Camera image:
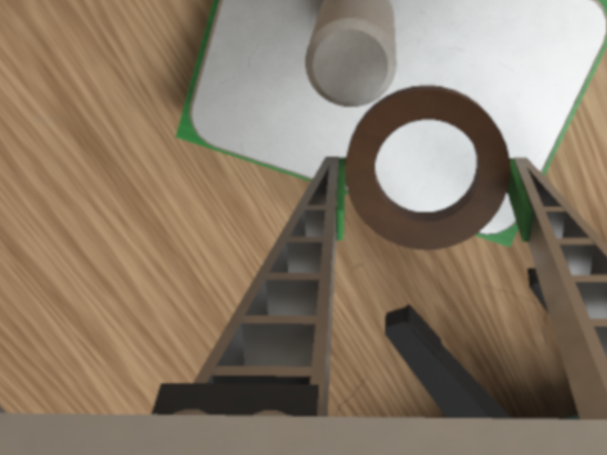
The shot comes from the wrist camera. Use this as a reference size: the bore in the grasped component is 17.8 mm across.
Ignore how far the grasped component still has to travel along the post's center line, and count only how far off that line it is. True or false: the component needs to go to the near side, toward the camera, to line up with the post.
True
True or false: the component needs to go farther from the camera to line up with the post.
False
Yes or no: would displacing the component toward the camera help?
Yes
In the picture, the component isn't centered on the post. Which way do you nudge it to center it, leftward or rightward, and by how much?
Leftward, 13.4 mm
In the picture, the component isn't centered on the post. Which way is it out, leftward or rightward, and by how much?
Rightward, 13.4 mm
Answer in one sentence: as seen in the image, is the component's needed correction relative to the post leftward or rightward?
Its needed correction is leftward.
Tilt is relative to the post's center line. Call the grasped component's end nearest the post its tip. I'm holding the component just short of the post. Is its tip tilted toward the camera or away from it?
Away from the camera.
